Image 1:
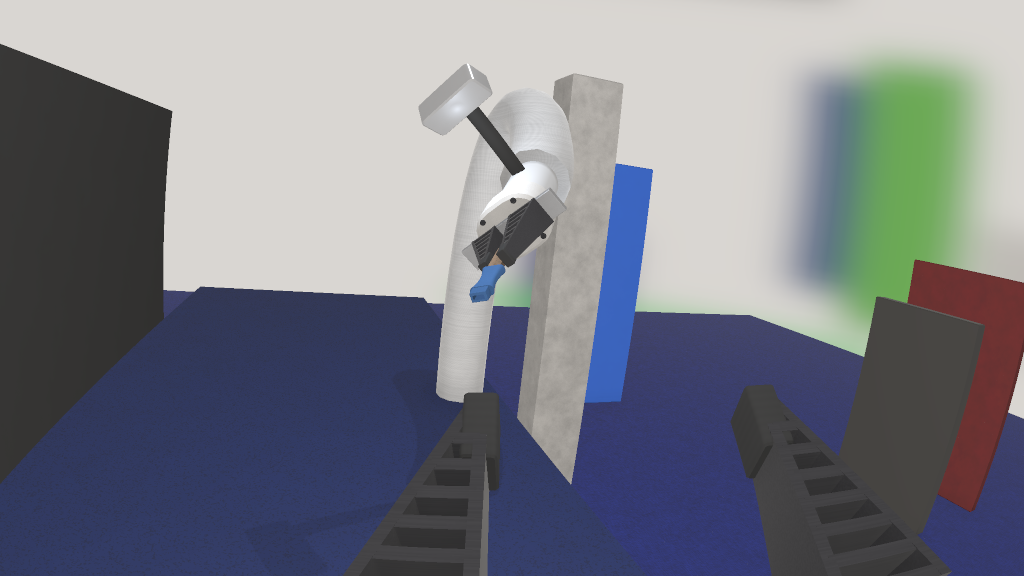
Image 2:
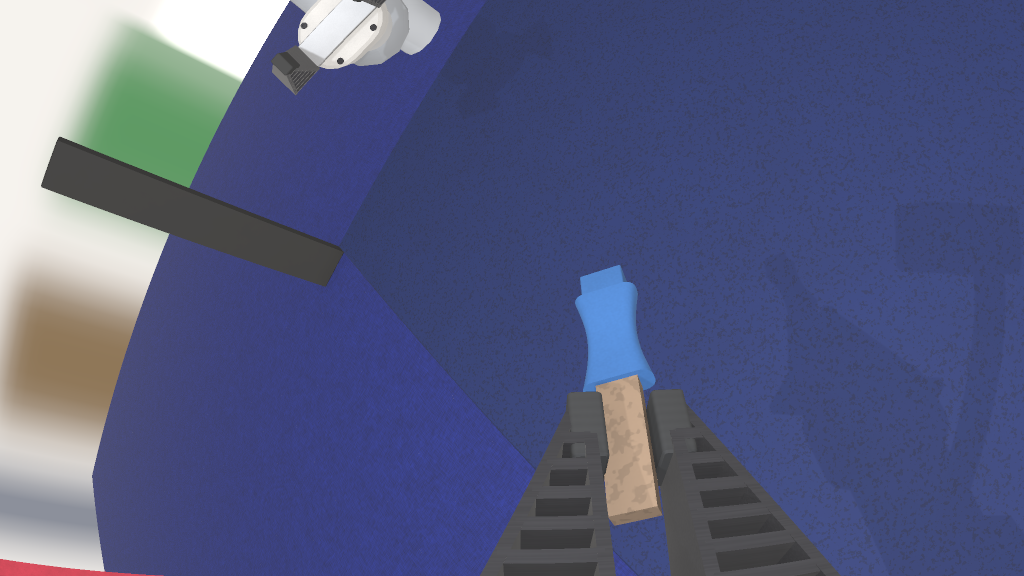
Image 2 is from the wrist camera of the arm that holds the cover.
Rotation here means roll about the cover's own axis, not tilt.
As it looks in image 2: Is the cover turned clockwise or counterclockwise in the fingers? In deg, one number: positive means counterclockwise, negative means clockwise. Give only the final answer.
23

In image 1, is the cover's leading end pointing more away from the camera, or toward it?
Toward
